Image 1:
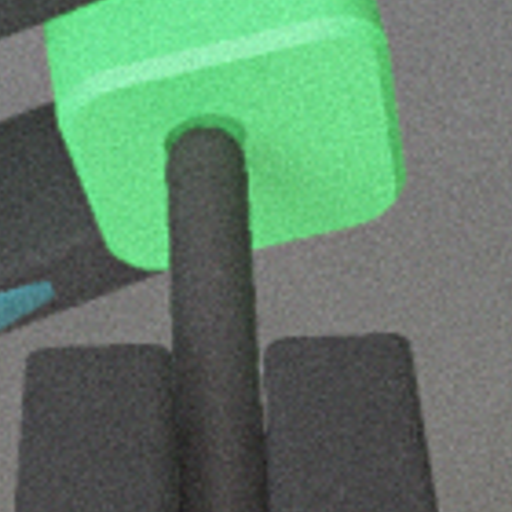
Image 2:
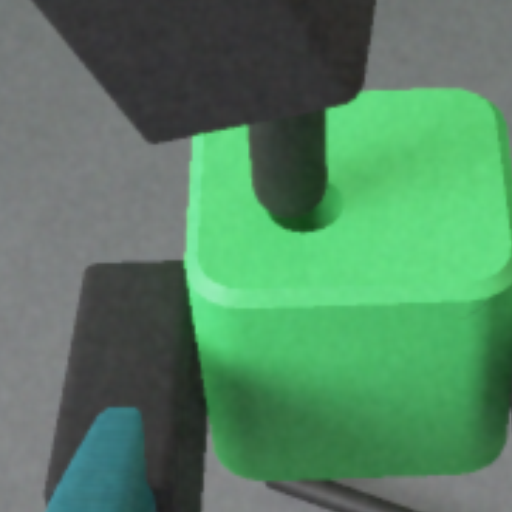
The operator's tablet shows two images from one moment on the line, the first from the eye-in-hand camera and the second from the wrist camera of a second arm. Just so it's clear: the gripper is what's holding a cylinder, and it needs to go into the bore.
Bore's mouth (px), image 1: (205, 140)
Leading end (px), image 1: (204, 132)
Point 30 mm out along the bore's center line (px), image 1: (270, 457)
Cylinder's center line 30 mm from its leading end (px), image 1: (221, 464)
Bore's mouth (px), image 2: (305, 204)
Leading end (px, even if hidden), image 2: (290, 202)
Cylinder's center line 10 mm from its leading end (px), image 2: (287, 130)
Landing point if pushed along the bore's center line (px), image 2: (290, 204)
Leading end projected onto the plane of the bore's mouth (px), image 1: (203, 131)
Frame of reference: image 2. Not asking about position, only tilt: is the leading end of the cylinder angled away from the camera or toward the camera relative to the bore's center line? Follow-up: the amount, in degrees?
Away, 7.4 degrees
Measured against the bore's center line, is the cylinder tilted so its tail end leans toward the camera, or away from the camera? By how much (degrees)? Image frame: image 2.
Toward, 7.4 degrees
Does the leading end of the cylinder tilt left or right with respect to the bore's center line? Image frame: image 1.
Right
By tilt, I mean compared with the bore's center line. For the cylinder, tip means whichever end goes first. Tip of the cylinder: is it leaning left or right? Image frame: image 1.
Right.
